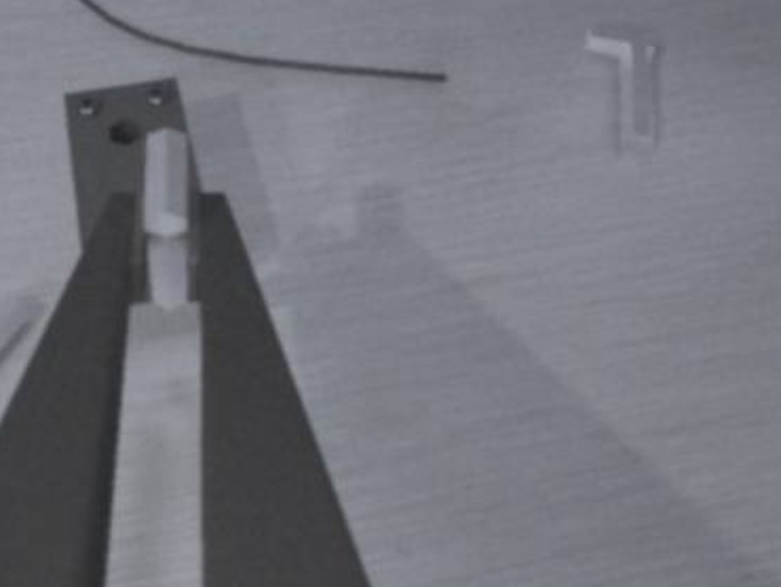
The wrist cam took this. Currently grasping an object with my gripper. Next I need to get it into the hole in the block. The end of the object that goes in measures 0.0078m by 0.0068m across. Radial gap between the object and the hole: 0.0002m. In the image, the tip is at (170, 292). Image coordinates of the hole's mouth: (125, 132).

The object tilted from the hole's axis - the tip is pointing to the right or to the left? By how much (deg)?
0°

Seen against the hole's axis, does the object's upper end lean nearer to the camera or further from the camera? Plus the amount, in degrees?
5° nearer

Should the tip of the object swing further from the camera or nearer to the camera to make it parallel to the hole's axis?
Nearer

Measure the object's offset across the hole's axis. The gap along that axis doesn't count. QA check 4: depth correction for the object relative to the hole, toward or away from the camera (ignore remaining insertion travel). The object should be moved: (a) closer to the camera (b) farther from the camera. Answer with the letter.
b

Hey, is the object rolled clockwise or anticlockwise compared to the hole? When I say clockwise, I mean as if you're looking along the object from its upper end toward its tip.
Clockwise

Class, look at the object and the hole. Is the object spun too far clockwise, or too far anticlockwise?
clockwise
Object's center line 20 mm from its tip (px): (168, 245)
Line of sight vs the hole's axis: 39°
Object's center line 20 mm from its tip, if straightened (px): (166, 236)
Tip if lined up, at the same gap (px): (124, 126)
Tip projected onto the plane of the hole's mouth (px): (171, 298)
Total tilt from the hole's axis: 5°
